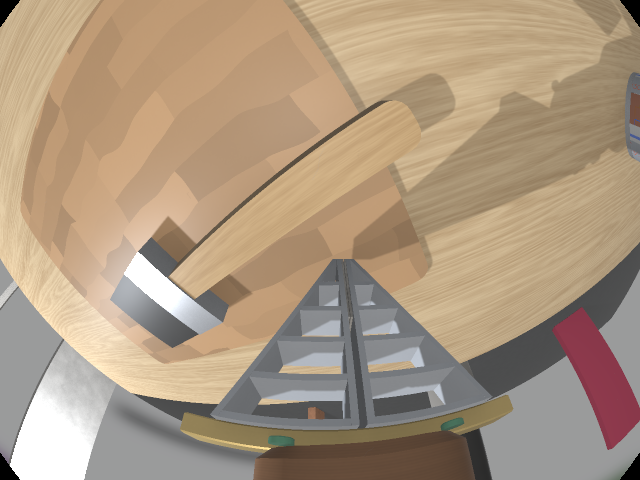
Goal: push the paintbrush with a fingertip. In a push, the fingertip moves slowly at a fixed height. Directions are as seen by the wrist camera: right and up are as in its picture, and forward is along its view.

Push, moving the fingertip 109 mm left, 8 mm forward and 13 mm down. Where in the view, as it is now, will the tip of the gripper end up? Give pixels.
(149, 284)

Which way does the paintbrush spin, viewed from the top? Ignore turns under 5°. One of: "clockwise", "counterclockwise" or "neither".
neither
